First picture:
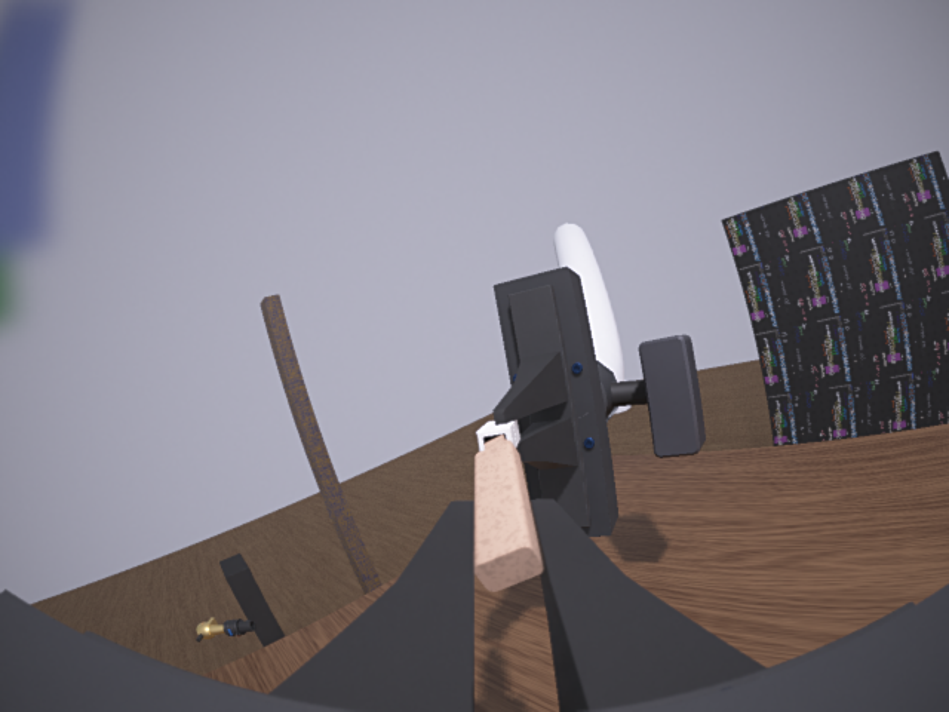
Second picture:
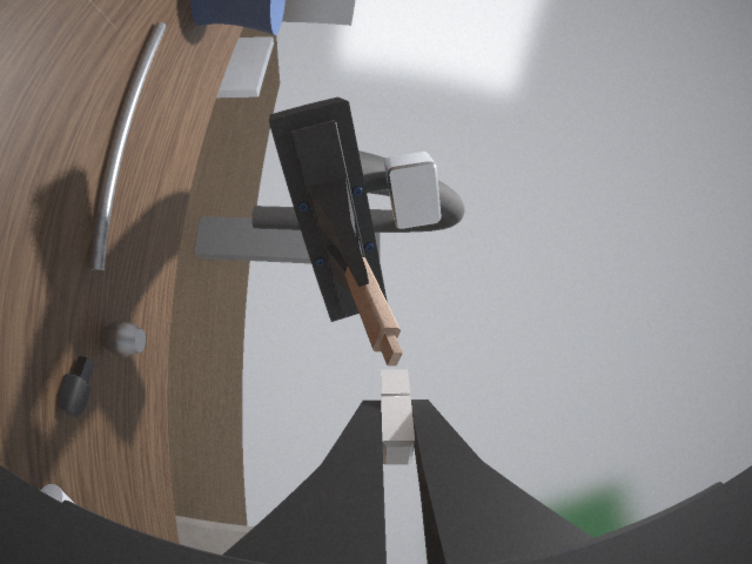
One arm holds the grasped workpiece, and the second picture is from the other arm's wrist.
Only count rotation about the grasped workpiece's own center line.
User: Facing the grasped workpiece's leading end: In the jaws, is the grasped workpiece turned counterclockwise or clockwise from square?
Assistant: clockwise

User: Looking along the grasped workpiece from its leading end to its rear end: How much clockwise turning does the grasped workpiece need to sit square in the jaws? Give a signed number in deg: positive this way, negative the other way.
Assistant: -28
